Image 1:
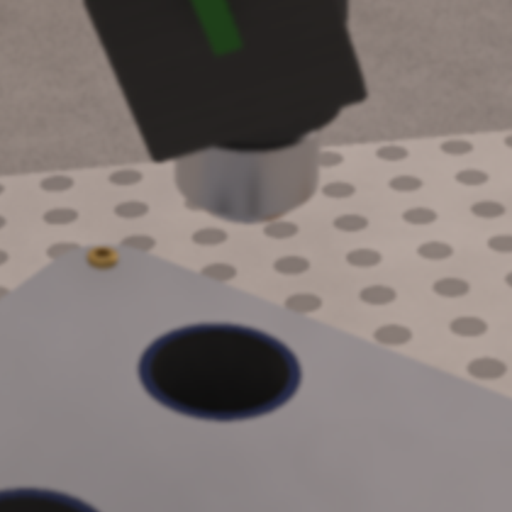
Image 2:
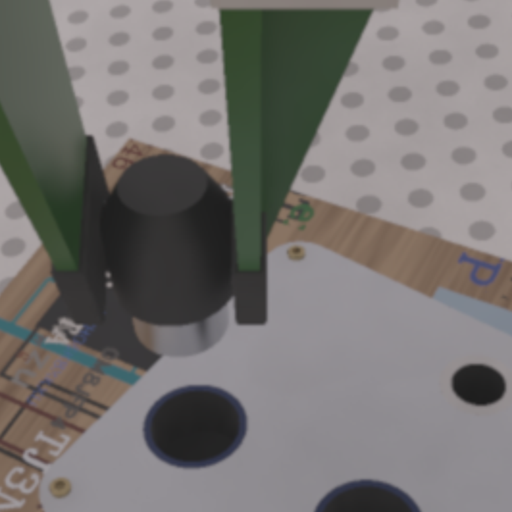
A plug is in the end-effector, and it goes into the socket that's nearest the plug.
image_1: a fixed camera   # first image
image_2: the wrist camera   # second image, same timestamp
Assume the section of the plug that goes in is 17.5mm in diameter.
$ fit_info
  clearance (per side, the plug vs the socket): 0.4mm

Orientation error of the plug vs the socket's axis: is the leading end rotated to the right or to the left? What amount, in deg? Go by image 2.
0°
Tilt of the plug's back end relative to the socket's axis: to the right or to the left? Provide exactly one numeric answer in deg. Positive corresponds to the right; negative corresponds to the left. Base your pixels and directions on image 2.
0
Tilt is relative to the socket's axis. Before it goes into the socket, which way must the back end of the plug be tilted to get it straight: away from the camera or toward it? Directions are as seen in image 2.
The back end must be tilted 2° away from the camera.
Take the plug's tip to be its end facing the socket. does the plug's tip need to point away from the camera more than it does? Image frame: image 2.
no
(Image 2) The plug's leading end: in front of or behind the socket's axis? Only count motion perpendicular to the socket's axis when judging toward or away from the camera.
Behind
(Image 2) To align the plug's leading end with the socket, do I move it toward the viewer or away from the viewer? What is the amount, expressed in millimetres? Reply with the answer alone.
Toward, 2.1 mm
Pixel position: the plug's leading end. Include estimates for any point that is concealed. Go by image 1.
(246, 196)
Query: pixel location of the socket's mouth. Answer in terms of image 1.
(220, 370)
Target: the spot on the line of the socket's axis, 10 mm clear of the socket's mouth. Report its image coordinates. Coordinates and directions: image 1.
(223, 307)
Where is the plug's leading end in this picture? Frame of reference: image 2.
(183, 329)
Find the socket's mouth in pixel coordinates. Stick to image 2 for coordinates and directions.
(195, 425)
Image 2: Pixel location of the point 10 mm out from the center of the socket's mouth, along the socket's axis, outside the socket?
(190, 394)
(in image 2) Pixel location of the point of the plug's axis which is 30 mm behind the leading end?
(166, 212)
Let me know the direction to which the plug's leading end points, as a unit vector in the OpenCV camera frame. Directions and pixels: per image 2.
[0.03, 0.64, 0.77]
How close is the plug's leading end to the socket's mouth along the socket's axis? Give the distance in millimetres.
26.7 mm
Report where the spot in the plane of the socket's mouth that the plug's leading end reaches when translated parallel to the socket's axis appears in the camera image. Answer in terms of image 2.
(196, 416)
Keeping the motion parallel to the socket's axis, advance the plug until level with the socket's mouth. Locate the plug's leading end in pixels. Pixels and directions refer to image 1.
(237, 370)
